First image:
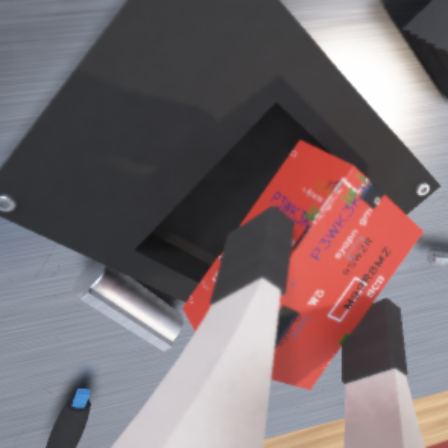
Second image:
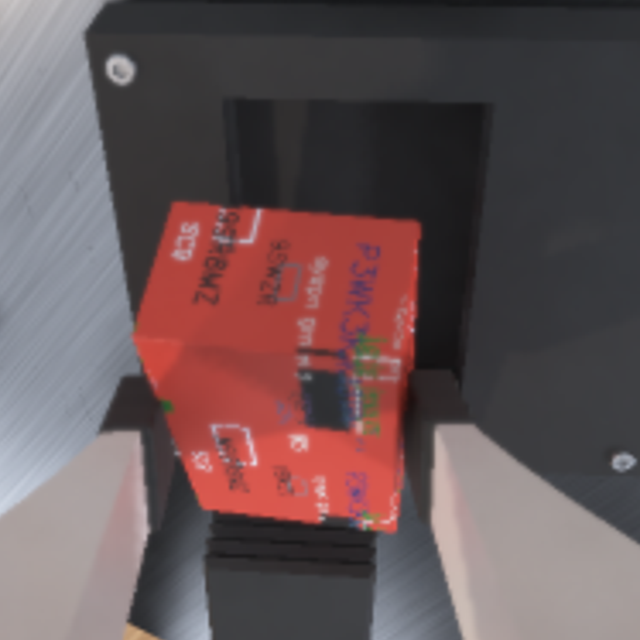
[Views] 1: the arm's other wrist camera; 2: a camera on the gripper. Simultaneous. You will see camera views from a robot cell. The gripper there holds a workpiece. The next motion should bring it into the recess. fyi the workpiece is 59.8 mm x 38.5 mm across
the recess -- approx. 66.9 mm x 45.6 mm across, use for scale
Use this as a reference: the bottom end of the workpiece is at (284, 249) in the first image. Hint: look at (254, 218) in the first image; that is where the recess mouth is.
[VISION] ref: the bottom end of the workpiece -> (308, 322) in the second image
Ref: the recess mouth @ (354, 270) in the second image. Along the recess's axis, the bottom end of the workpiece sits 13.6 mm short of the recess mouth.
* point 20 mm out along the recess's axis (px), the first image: (264, 256)
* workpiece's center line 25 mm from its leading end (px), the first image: (327, 289)
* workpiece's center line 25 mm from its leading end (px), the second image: (284, 443)
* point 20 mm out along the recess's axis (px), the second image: (350, 333)
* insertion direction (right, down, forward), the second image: [0.05, -0.65, 0.76]
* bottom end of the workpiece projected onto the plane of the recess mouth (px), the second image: (313, 280)
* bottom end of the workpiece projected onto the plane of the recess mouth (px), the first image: (276, 224)
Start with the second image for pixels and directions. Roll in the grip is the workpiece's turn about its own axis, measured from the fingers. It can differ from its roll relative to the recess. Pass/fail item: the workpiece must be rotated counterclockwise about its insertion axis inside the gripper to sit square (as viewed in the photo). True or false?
False
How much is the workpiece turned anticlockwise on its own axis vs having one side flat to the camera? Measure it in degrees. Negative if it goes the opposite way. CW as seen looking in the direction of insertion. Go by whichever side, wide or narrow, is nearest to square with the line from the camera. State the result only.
11
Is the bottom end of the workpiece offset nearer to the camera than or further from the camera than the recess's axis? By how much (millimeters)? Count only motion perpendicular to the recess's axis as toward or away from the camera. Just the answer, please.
further, 3 mm
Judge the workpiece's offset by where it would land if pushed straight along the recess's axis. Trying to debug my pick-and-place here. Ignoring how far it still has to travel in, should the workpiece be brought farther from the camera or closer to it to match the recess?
Closer
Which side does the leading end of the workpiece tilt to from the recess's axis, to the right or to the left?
right
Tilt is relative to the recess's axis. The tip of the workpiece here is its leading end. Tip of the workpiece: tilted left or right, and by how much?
Right by 5°
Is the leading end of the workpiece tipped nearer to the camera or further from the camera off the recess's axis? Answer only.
nearer
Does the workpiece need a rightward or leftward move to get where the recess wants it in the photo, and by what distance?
Rightward, 8 mm
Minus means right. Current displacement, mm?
8 mm
